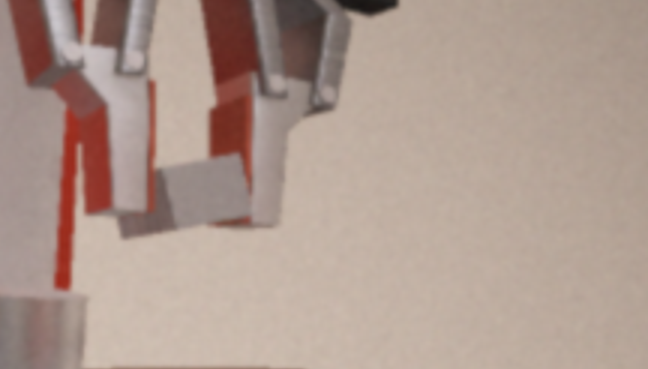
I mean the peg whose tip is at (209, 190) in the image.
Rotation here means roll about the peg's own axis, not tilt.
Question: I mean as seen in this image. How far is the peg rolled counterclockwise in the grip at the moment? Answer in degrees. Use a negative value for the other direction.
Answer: 16
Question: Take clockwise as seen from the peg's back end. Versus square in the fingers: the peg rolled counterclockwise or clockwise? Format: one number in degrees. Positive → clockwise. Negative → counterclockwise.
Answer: 16
